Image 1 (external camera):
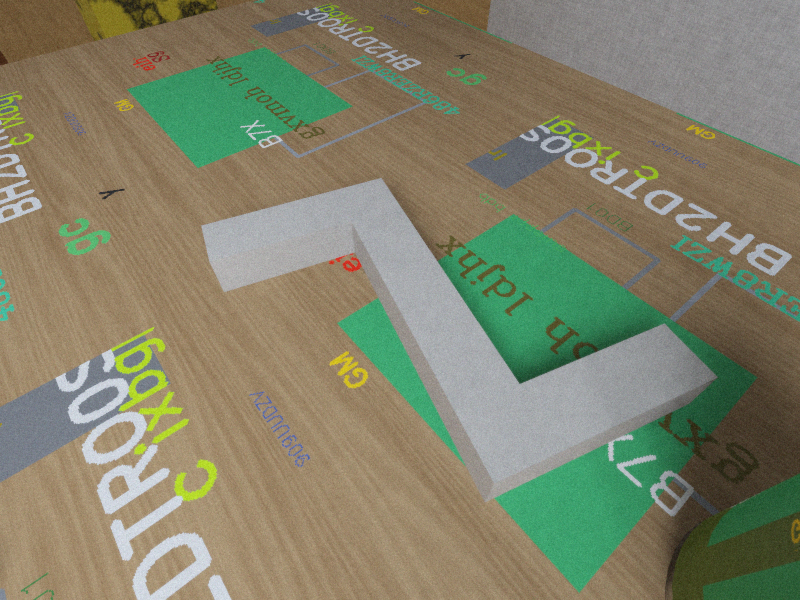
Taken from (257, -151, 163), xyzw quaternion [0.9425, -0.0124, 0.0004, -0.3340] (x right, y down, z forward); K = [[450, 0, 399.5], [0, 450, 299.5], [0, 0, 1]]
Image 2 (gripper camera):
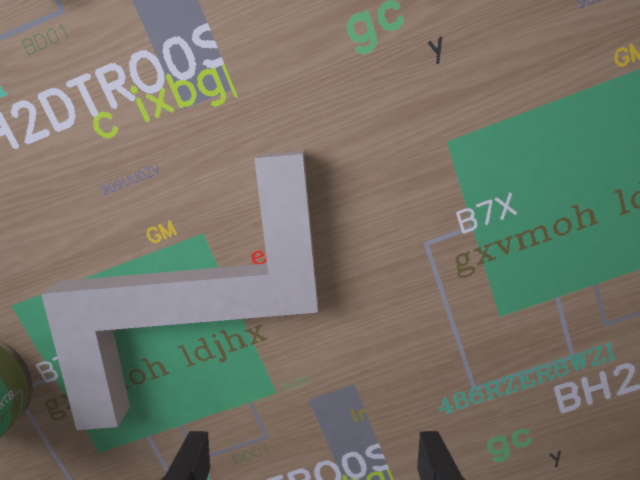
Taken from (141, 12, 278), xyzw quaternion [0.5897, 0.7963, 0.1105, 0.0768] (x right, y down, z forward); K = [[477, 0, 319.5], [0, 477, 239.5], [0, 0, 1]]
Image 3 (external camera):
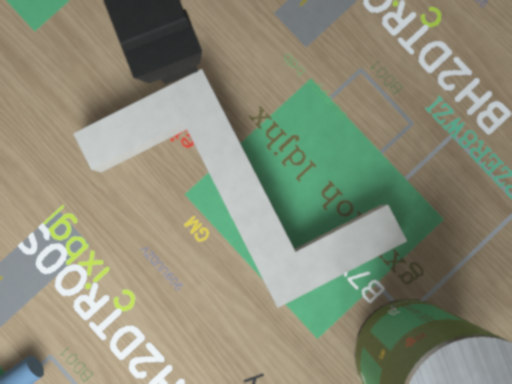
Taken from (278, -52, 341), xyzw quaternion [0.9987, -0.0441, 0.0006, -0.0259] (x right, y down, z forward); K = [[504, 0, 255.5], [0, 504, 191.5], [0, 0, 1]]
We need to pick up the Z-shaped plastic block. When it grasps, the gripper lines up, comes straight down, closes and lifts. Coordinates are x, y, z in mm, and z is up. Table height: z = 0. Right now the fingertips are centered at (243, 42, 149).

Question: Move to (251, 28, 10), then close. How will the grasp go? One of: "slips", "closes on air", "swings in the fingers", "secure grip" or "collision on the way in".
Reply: collision on the way in
